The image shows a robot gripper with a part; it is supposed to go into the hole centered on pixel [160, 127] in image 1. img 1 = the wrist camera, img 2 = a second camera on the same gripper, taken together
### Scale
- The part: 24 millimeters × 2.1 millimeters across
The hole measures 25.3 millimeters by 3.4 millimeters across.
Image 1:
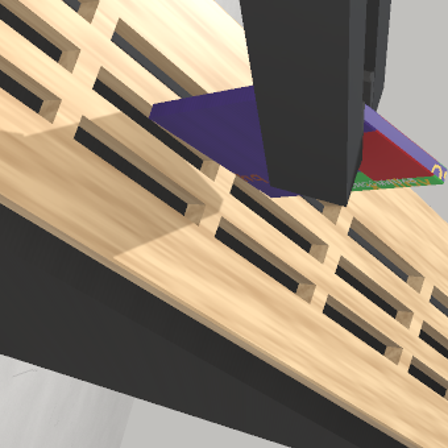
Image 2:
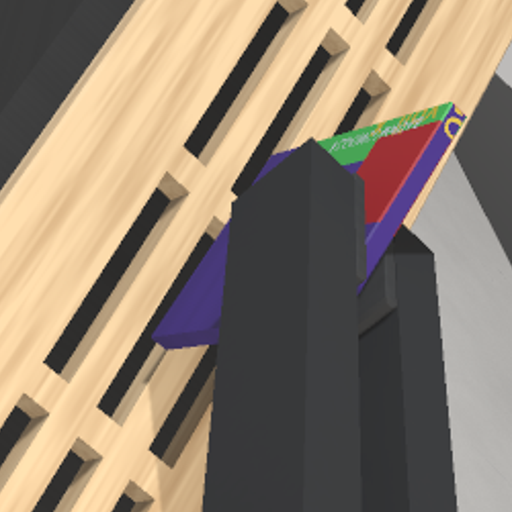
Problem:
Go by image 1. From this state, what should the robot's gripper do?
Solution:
Tilt the part's back end 4.7° down in the image and 6.0° farther from the camera, pivoting on its leading end. Move the part 0.004 m up in the image and 0.007 m closer to the camera. Then guide it straight in.
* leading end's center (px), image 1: (214, 153)
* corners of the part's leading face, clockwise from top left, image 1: (152, 104), (274, 185), (270, 198), (147, 118)
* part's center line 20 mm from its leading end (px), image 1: (316, 140)
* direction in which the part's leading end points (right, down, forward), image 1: [-0.69, -0.06, 0.72]
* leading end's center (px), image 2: (219, 250)
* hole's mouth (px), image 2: (169, 317)
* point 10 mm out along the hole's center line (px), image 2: (225, 301)
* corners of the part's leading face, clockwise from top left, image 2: (270, 155), (284, 168), (165, 350), (149, 337)
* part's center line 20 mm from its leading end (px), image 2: (323, 227)
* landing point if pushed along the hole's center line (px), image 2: (203, 255)
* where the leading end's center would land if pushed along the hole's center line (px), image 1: (198, 153)

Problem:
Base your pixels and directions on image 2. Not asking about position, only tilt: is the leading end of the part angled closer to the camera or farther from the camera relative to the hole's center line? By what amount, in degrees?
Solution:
6.9° farther
